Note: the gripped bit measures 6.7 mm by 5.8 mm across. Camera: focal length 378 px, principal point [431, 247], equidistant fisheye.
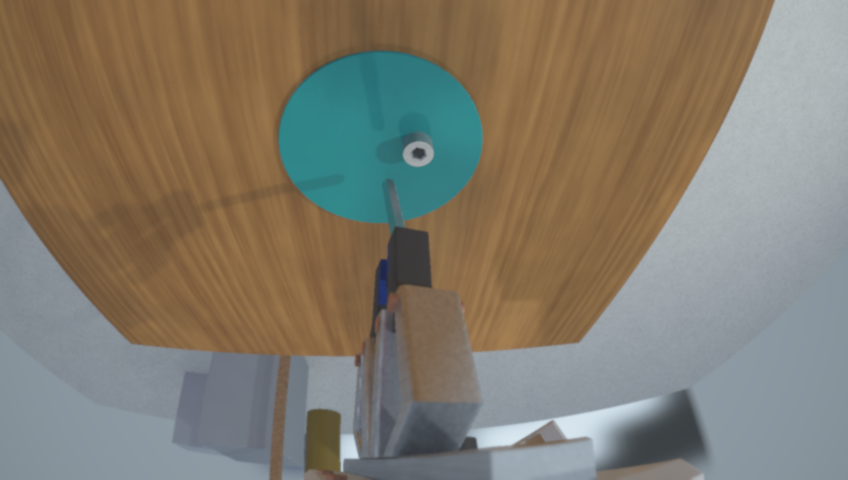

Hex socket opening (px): [418, 154]
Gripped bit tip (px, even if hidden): [388, 184]
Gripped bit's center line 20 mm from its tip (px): [392, 202]
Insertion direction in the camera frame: [-0.08, -0.75, 0.66]
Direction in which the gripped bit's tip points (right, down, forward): [-0.18, -0.54, 0.82]
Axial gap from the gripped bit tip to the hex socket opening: 8.6 mm
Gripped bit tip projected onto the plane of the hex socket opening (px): [388, 173]
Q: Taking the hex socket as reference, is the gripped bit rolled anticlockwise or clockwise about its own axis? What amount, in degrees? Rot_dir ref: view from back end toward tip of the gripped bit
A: 0°
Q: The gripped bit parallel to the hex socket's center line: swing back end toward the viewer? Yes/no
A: No
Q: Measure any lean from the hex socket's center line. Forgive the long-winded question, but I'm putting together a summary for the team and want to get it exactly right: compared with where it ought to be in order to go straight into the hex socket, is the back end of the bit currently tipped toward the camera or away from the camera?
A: Toward
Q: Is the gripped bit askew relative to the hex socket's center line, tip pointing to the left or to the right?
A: Left
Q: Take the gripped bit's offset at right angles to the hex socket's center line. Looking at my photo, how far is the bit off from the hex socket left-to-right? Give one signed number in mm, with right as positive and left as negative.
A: -15.0 mm
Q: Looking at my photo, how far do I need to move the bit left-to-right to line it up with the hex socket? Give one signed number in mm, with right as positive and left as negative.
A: +15.0 mm
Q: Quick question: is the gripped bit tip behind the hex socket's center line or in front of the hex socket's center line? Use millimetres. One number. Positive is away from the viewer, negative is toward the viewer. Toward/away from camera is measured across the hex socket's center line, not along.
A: 10.7
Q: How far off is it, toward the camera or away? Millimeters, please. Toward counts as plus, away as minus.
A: -10.7 mm
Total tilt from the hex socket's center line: 16°
